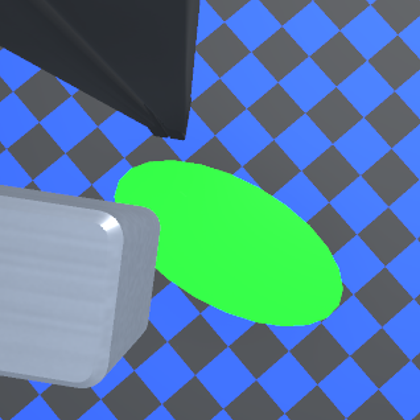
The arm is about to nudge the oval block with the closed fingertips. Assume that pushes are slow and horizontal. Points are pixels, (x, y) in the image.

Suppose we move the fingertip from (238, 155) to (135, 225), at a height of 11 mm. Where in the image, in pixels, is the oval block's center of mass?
(230, 244)

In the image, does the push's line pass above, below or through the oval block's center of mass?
Above it

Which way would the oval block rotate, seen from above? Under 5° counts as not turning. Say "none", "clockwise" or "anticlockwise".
anticlockwise
